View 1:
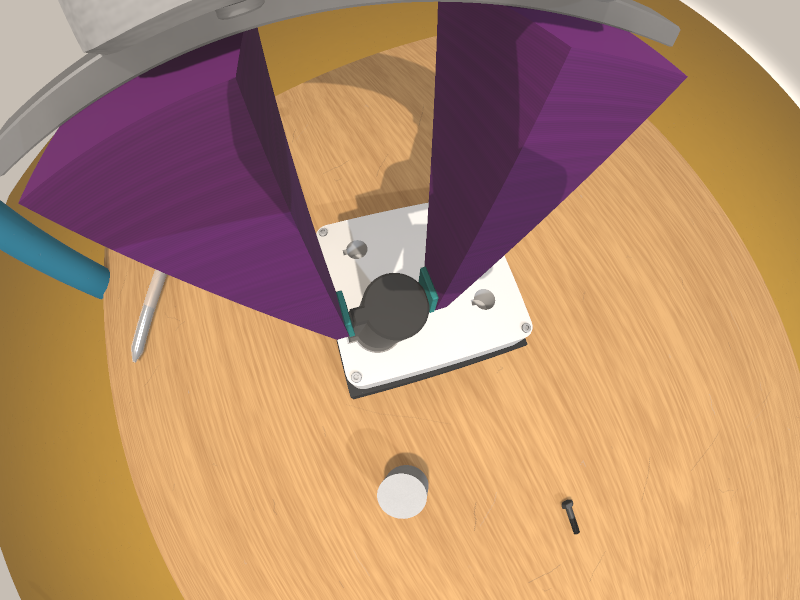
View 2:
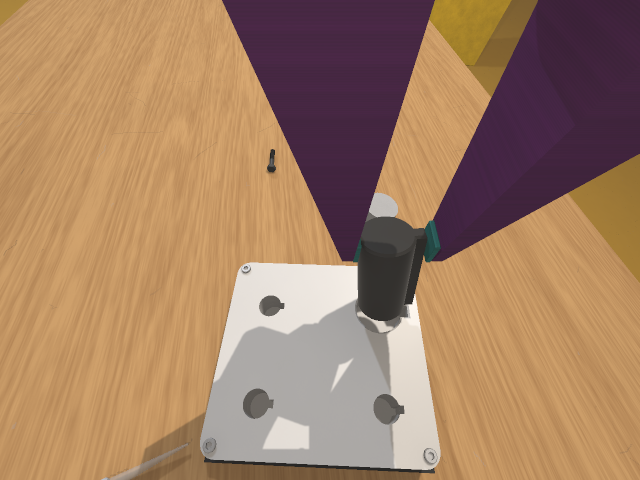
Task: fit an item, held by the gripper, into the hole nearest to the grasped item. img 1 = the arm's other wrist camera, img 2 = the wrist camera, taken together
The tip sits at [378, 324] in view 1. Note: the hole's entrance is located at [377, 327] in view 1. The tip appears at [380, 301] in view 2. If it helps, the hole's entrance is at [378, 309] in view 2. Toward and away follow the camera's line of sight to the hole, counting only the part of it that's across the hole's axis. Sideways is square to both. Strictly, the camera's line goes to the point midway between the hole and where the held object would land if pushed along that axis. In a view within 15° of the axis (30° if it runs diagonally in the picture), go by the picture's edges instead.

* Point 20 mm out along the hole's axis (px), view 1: [376, 318]
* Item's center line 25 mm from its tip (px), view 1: [384, 317]
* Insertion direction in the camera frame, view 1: [-0.03, 0.34, 0.94]
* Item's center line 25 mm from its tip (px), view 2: [382, 276]
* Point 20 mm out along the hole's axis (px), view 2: [384, 296]
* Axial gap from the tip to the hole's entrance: 10.7 mm
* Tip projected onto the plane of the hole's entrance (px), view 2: [377, 308]
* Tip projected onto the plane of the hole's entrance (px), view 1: [379, 329]

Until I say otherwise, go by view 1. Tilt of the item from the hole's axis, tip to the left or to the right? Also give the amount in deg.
8 degrees left

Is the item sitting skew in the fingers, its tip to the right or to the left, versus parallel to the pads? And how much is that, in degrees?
6 degrees left

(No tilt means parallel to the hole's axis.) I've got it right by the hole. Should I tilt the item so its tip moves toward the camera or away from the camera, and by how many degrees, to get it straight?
Tip toward the camera, 9°

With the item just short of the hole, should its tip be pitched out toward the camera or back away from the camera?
Out toward the camera

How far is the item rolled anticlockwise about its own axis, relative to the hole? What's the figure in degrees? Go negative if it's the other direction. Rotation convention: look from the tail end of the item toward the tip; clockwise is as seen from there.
2

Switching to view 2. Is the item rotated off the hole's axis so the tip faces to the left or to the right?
Right

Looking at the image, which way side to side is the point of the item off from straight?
Right
